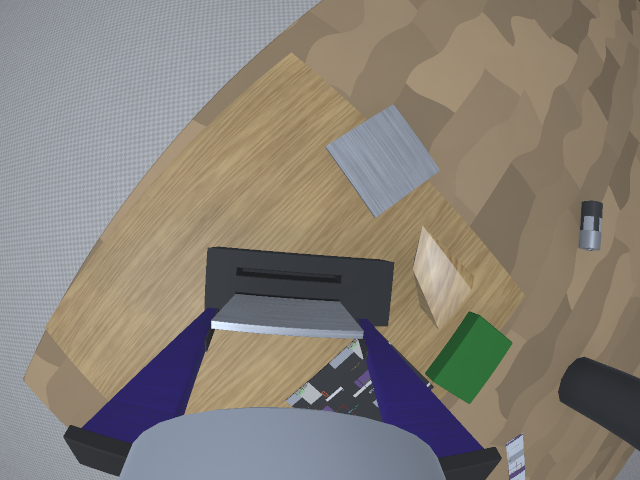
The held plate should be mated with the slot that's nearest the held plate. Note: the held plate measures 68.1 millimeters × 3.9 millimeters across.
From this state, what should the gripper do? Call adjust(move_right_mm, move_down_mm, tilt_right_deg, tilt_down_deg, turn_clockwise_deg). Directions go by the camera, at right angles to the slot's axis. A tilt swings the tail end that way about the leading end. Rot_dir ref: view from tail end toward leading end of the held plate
adjust(0.0, 0.3, 0, 0, 0)
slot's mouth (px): (287, 300)
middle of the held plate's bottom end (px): (287, 301)
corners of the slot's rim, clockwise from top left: (235, 292), (339, 300), (338, 307), (235, 299)
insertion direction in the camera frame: [-0.10, 0.02, 0.99]
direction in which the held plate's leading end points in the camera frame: [-0.10, 0.02, 0.99]
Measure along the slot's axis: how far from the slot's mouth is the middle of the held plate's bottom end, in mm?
Hard to tell when looking along the axis: probably 0 to 10 mm. A side view would help.
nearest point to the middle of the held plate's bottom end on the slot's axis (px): (287, 301)
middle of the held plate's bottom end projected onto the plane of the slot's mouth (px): (287, 299)
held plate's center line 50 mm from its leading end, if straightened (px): (287, 319)
